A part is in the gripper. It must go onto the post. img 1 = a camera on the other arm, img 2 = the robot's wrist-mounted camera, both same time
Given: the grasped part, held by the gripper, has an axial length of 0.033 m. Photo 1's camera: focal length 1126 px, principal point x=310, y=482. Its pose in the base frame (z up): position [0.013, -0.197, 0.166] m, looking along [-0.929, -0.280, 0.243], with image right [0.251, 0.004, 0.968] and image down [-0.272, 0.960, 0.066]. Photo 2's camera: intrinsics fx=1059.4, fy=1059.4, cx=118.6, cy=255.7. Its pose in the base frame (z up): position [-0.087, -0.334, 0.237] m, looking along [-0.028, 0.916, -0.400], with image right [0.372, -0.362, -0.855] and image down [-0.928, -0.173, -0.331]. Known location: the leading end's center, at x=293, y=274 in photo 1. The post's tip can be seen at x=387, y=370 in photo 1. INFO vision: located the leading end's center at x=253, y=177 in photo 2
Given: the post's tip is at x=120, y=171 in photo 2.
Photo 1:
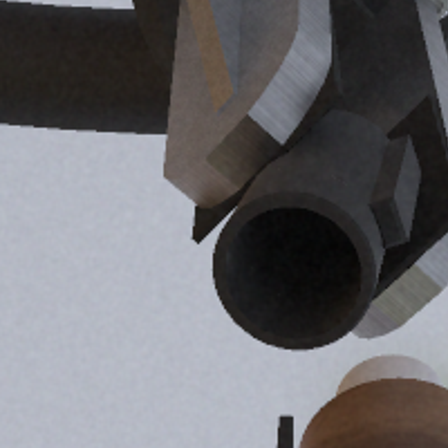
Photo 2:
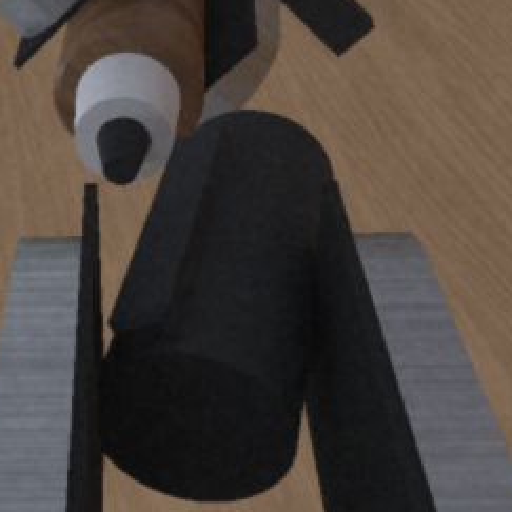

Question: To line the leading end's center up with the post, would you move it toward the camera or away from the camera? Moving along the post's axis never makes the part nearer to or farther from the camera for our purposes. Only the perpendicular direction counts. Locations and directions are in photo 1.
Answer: away

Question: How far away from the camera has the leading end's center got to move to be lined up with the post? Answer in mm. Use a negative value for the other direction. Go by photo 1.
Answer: +9.5

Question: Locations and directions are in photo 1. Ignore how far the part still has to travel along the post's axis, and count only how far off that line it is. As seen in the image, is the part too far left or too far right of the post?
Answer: Too far left

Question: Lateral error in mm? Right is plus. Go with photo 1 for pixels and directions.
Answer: -8.7 mm

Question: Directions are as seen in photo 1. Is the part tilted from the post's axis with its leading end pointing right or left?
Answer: left

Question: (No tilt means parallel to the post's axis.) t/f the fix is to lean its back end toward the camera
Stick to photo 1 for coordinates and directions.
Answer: true

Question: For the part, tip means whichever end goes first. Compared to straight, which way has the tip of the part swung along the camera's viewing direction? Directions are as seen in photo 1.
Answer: Toward the camera
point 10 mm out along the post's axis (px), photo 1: x=383, y=318
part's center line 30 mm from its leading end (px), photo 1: x=331, y=185
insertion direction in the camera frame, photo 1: [-0.01, 0.61, -0.80]
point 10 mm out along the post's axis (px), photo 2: x=113, y=232
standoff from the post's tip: 1.4 mm
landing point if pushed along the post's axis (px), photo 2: x=253, y=169
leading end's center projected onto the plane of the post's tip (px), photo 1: x=292, y=281

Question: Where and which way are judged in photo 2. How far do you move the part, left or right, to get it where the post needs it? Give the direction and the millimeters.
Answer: 12.9 mm left

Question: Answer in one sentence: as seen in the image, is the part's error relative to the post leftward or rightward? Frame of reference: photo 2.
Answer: Its error is rightward.
